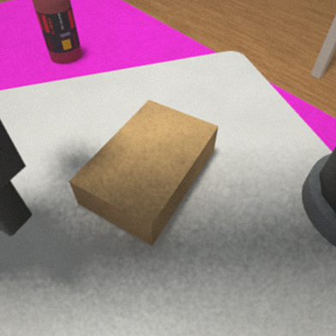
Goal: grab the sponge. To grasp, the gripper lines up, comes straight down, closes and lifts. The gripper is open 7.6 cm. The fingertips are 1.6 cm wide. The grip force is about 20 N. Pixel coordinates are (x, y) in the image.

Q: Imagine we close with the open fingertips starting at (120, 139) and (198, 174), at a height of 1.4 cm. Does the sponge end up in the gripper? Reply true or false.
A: true
